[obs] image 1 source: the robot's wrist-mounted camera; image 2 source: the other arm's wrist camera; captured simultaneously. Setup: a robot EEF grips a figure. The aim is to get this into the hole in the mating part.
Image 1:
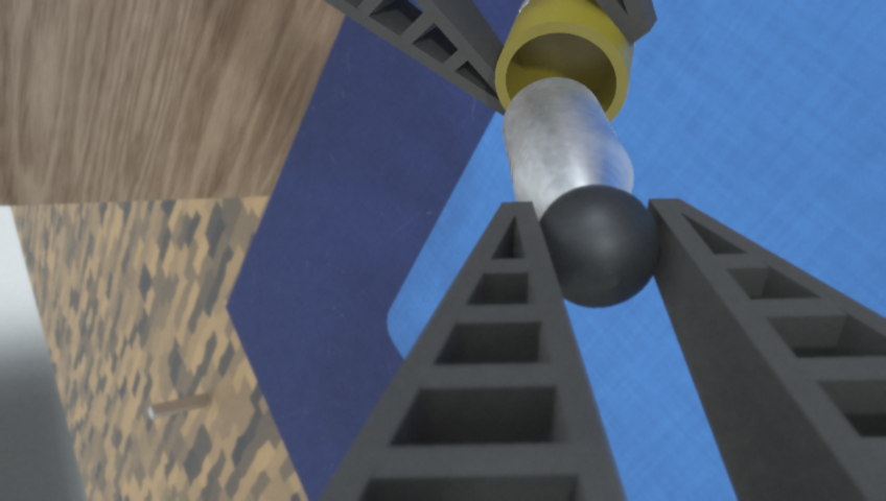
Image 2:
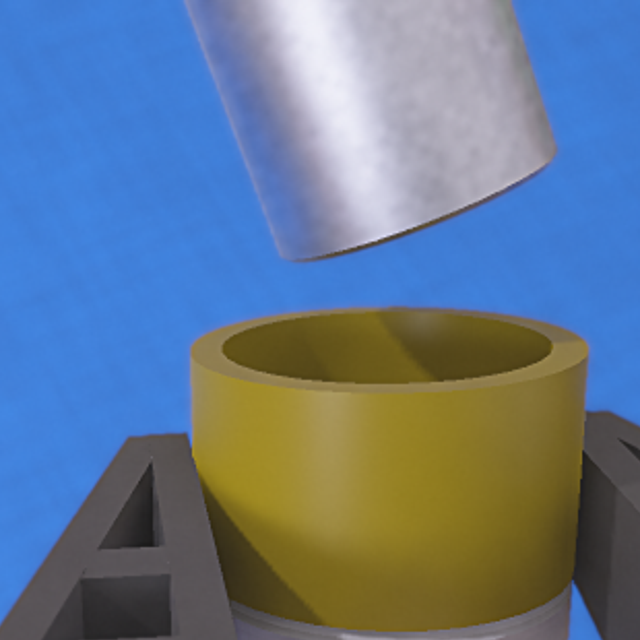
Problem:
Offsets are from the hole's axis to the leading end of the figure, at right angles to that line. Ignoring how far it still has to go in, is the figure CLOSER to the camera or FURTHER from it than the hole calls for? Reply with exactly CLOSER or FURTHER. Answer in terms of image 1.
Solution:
FURTHER
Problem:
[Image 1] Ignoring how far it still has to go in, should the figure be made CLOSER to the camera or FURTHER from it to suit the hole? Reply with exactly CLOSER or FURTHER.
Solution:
CLOSER
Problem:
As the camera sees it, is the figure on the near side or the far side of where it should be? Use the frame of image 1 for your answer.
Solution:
the far side
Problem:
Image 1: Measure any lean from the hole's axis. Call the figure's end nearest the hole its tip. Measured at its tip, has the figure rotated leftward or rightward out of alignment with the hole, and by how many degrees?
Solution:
Leftward, 14°
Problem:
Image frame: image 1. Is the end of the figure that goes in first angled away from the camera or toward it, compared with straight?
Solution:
away
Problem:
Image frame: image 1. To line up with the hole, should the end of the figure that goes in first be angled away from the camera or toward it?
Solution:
toward
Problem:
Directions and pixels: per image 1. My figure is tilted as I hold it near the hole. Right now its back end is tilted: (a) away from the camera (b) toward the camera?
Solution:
b
